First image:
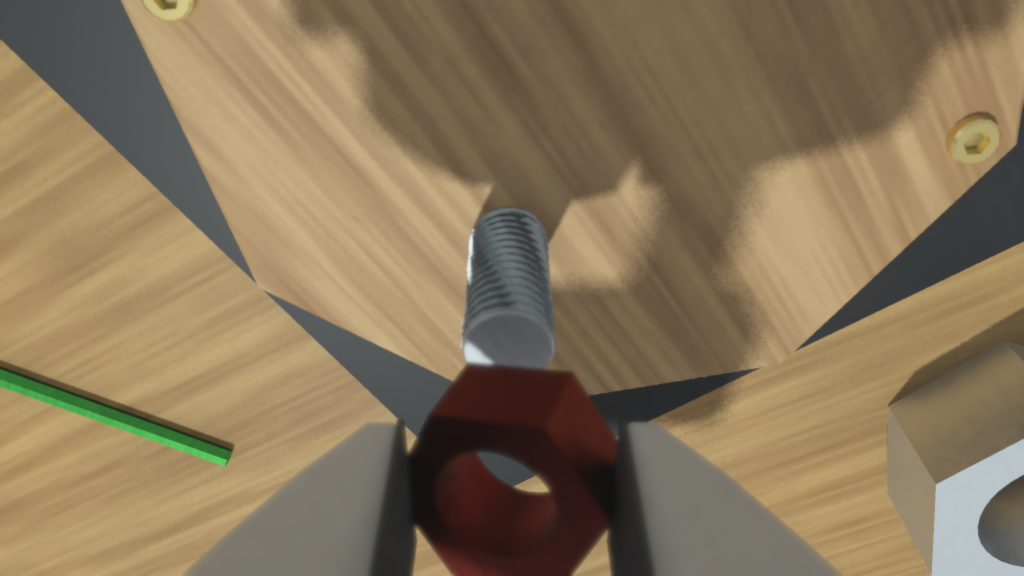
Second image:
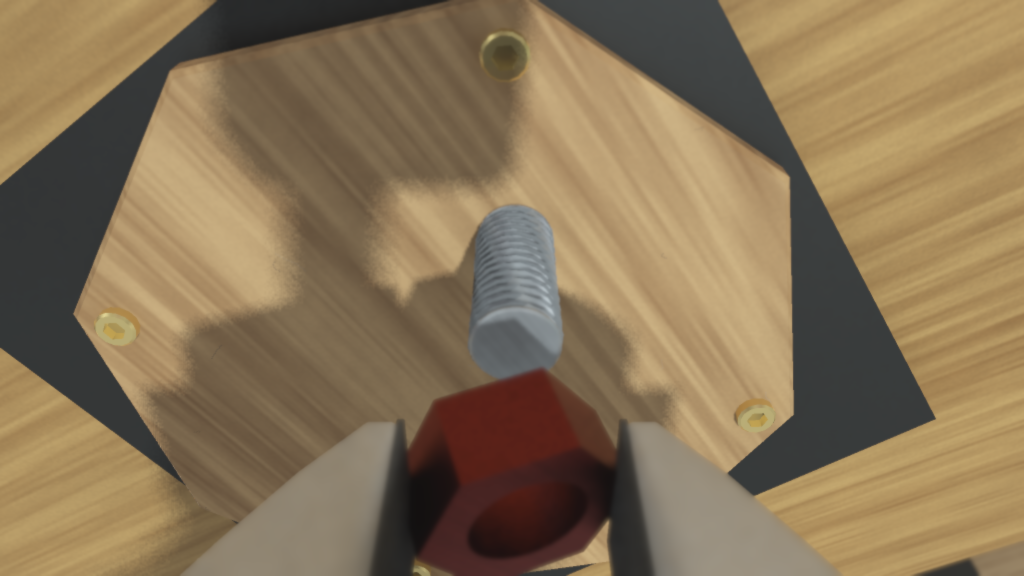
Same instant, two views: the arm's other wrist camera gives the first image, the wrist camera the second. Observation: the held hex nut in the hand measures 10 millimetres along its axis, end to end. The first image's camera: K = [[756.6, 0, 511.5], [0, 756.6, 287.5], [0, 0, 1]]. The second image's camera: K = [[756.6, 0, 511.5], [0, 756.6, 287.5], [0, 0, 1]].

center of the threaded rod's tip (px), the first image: (508, 350)
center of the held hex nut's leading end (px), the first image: (526, 444)
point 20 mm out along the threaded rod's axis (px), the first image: (507, 471)
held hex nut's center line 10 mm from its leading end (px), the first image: (495, 505)
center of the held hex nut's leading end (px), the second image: (497, 439)
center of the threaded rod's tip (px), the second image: (515, 347)
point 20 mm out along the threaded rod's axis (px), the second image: (516, 468)
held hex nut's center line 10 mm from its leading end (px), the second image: (528, 520)
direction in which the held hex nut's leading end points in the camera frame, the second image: [-0.31, -0.63, 0.71]
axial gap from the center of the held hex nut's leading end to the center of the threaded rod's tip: 16 mm
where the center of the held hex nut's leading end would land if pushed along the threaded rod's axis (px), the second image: (499, 346)
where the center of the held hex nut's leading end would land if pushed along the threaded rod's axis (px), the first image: (524, 351)
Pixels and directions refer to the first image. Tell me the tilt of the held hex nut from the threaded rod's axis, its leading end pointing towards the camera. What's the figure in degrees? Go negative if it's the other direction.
-9
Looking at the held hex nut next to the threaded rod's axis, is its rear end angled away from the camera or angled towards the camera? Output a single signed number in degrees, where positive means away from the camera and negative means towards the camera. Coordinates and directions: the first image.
-9
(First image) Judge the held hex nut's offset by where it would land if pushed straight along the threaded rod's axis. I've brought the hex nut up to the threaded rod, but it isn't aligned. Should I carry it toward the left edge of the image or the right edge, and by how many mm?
The left edge, 2 mm
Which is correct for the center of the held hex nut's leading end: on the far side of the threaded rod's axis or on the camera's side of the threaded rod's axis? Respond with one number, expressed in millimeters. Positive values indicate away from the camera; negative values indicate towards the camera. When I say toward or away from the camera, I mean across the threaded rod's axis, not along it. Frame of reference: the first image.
0
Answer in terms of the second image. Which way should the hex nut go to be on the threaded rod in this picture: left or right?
right
